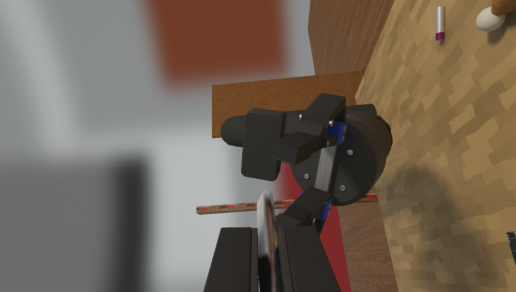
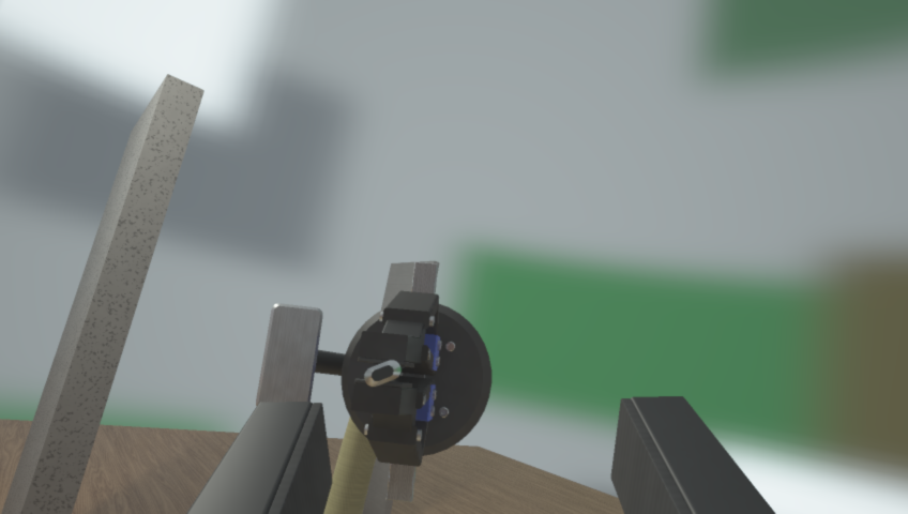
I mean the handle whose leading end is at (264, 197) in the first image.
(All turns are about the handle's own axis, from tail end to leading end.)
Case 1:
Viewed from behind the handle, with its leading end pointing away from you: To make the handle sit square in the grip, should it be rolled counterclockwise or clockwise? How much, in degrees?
27 degrees counterclockwise
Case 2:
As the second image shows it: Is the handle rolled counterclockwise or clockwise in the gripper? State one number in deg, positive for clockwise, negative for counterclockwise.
-27
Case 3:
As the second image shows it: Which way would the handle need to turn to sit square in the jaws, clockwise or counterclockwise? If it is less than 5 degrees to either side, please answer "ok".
clockwise
